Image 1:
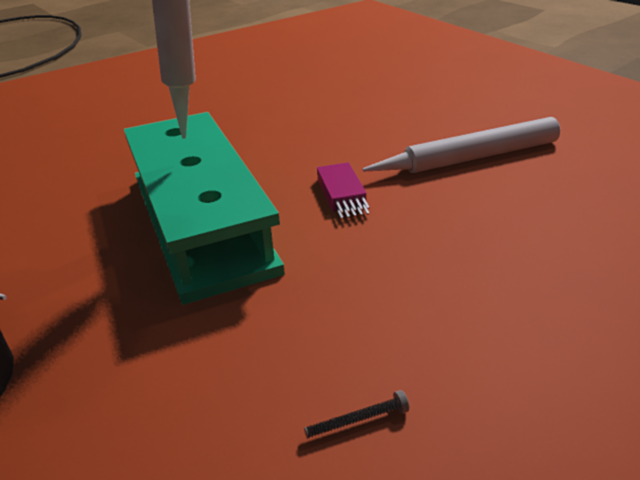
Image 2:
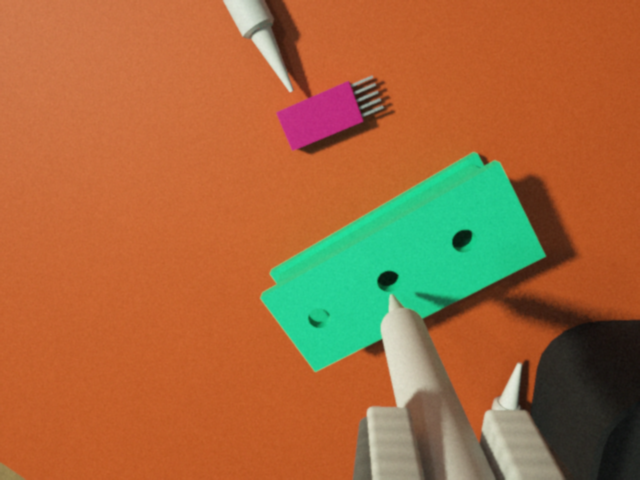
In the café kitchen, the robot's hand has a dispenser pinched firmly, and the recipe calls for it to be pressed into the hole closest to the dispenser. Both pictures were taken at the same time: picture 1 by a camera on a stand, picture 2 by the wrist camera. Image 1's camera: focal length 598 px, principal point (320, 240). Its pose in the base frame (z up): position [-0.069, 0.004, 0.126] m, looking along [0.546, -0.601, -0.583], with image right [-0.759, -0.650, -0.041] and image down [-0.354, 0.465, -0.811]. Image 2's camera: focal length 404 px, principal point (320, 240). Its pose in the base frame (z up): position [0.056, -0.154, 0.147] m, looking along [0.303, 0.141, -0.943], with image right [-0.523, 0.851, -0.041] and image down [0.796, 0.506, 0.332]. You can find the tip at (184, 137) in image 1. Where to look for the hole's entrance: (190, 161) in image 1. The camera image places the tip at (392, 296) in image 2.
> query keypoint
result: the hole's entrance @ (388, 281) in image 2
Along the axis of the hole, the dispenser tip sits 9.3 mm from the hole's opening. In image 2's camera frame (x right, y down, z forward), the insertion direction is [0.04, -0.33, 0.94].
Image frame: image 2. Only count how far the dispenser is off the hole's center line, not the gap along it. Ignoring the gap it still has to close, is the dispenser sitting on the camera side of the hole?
No

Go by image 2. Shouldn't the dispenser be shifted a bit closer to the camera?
Yes

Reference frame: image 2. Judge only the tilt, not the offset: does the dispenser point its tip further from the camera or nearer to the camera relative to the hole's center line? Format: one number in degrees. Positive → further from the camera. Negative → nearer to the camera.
5

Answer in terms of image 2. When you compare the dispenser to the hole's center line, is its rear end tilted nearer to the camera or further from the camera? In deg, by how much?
nearer, 5°

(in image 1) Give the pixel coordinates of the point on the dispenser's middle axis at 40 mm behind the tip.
(172, 22)

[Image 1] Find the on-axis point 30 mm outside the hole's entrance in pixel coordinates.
(175, 81)

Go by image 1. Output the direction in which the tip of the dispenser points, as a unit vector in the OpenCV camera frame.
[-0.05, 0.81, 0.59]

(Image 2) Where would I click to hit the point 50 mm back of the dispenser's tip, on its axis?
(425, 397)

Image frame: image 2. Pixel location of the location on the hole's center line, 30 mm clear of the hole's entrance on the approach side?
(402, 330)

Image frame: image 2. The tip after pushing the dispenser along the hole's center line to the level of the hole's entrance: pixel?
(388, 283)

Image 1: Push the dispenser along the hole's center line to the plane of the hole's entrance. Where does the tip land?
(188, 161)

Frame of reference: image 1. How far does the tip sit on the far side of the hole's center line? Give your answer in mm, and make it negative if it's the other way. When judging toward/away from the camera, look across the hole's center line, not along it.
0.3

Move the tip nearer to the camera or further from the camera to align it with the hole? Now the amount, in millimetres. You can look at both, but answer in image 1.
nearer, 0.3 mm
